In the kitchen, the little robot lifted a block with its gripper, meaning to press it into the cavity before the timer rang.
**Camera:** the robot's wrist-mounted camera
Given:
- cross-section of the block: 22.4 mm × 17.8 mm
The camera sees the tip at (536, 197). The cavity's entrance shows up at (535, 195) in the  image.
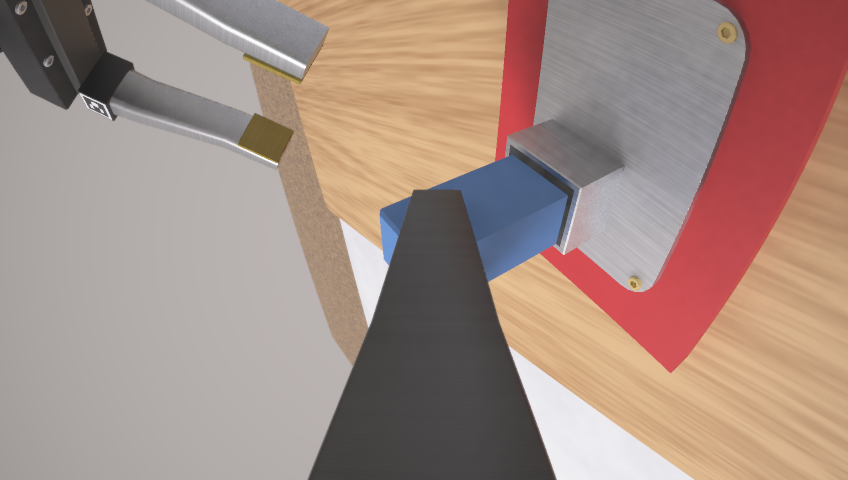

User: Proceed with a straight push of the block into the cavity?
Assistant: Yes. It's lined up and straight, so guide it straight in.
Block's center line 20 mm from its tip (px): (483, 223)
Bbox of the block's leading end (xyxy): [510, 157, 567, 238]
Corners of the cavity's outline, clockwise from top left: (510, 144), (574, 190), (559, 247), (503, 199)
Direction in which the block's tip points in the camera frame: [0.83, -0.39, 0.39]
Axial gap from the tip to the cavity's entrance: 0 mm
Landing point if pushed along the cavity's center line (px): (537, 197)
